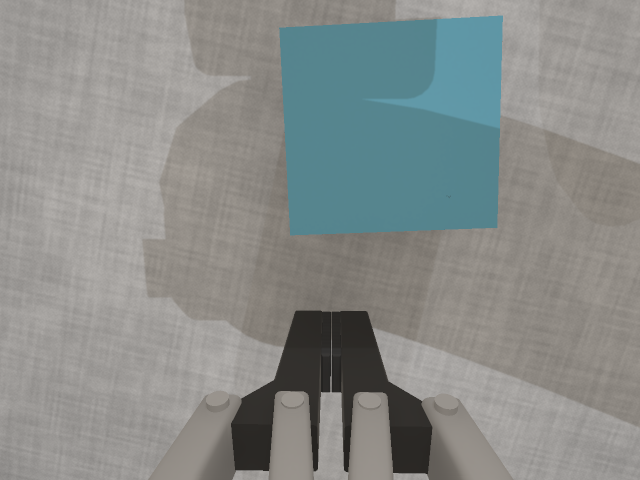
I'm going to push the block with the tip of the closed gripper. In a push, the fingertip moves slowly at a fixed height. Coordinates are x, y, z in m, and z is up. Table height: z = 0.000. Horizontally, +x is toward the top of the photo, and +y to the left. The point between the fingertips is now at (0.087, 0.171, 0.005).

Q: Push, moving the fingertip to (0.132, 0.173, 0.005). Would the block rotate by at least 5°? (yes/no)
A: yes

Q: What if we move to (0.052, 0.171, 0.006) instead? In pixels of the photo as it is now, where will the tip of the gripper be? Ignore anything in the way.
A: (330, 434)

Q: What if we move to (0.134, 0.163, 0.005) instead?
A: (360, 170)
